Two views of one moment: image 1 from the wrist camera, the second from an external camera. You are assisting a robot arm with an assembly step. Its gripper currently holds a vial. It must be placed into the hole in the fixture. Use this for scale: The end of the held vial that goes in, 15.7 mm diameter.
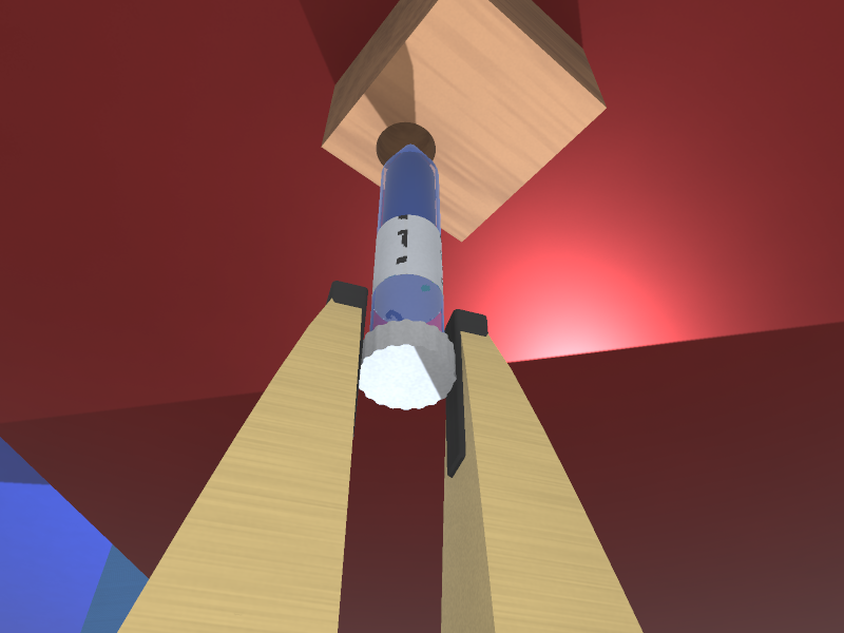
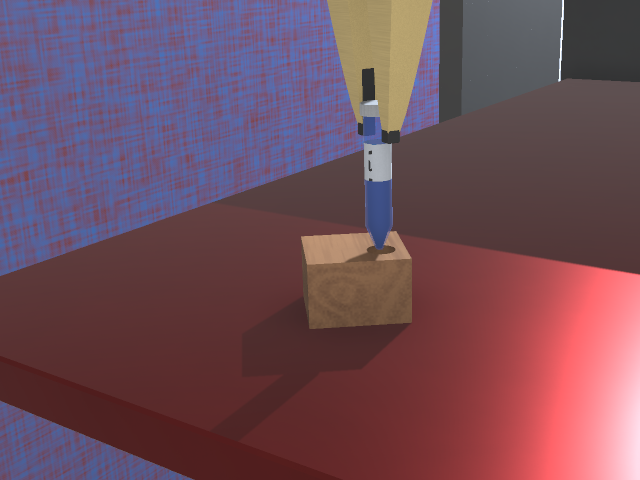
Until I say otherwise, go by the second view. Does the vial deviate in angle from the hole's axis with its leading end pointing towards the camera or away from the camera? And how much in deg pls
0 degrees
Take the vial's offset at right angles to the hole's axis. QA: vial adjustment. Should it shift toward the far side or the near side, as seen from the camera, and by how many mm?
Near side, 1 mm
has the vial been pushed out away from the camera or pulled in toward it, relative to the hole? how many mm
pushed out away from the camera, 1 mm
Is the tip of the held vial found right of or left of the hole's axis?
left
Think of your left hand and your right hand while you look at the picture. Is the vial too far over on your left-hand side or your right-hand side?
It's too far over on the left-hand side.
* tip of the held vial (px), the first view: [410, 150]
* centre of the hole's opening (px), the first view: [405, 149]
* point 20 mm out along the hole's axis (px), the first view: [404, 188]
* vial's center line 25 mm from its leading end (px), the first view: [409, 199]
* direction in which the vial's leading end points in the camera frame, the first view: [0.00, -0.70, 0.72]
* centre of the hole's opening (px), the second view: [381, 249]
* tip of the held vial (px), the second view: [379, 248]
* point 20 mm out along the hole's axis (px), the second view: [380, 217]
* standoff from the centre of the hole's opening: 0 mm
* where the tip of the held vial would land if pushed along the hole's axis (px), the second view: [379, 249]
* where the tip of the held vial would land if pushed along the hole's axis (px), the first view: [410, 150]
